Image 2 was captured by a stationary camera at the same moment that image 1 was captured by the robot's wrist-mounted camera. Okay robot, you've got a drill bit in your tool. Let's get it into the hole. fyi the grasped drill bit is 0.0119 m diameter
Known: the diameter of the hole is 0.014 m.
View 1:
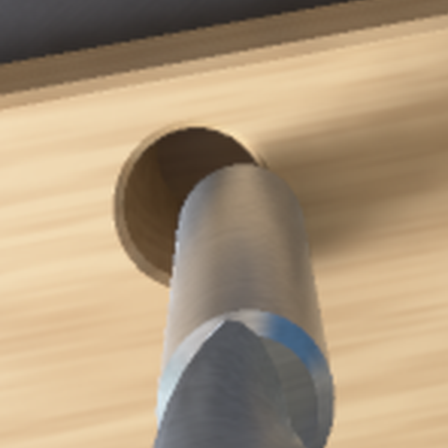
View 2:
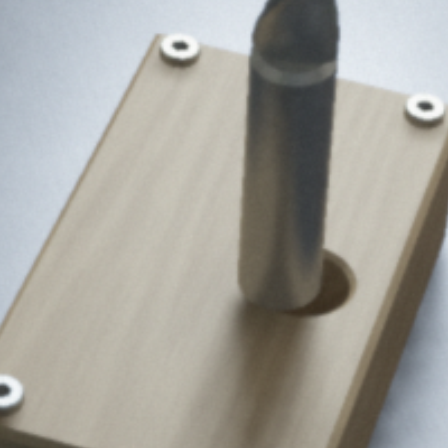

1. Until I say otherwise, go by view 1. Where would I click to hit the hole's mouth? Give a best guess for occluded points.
[194, 204]

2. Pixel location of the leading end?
[241, 227]

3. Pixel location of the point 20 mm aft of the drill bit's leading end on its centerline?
[243, 294]

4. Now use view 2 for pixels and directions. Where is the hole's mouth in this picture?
[302, 279]

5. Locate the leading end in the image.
[278, 285]

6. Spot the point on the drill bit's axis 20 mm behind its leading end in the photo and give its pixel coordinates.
[285, 183]

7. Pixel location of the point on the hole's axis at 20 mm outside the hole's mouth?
[315, 171]

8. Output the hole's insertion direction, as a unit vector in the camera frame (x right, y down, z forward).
[-0.07, 0.82, 0.56]

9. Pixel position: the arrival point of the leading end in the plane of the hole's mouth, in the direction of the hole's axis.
[277, 294]

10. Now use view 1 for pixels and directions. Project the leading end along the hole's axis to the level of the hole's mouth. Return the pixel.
[242, 222]

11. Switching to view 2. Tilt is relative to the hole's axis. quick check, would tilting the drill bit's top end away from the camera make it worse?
no

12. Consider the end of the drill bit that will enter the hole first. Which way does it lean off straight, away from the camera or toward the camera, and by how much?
Away from the camera, 4.6°

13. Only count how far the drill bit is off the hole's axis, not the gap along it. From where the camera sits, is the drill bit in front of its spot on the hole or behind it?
in front

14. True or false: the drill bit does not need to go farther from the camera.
False

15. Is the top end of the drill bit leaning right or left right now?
Left

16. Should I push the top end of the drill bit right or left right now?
Right

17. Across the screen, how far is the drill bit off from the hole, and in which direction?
3.2 mm to the left

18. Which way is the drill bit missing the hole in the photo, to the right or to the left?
It's missing it to the left.
